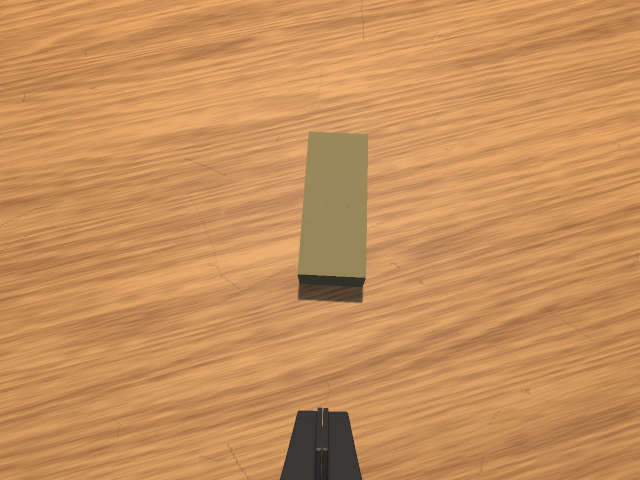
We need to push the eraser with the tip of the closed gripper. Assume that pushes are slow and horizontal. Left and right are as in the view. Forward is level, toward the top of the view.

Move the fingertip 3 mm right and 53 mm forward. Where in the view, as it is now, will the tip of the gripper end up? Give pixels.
(332, 244)

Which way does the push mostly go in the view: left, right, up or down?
up

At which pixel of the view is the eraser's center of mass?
(334, 206)

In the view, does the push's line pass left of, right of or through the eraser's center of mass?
Through it

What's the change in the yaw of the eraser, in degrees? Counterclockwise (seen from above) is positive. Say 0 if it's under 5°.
0
